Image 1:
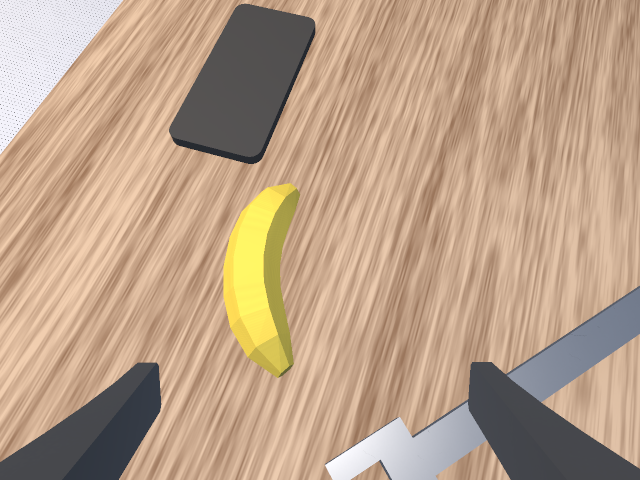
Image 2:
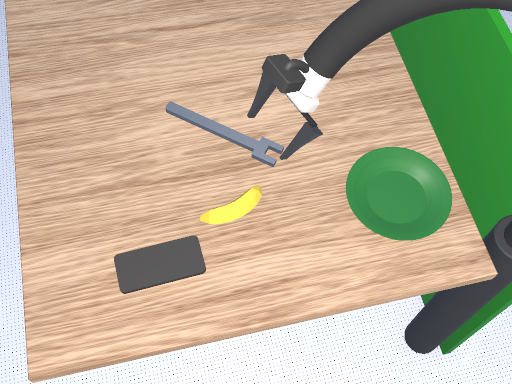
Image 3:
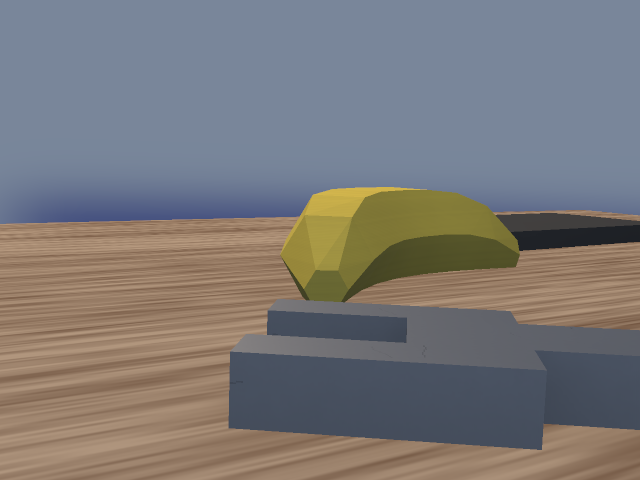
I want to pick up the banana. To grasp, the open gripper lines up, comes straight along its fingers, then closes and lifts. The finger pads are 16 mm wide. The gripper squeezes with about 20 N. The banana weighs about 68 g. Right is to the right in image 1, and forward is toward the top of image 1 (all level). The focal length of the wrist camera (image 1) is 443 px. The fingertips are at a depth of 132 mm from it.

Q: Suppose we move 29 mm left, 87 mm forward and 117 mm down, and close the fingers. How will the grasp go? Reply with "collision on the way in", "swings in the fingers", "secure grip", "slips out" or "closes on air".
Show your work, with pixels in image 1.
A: Open fingertips: (194, 260) and (343, 260)
Their height above the table: 11 mm
Way in: clear.
The fingers overlap it by 27 mm from their tips.
Width at the pads: 34 mm
Once gripped, the pads press on it about 5° from head-on.
Weight: about 68 g
Center of mass: (260, 266)
The pads can hold that.
Answer: secure grip

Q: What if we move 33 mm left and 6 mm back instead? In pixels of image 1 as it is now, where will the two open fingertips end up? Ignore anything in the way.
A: (41, 406) and (358, 405)

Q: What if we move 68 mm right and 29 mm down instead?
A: (377, 395) and (633, 394)

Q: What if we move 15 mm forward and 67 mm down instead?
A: (212, 366) and (417, 366)

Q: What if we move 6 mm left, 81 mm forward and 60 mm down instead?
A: (212, 229) and (397, 229)

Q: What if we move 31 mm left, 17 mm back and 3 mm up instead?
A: (33, 449) and (370, 448)

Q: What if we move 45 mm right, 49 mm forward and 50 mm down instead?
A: (314, 284) and (519, 284)

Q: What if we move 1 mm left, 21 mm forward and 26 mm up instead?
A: (138, 290) and (485, 290)

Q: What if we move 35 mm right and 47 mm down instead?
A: (286, 399) and (519, 398)
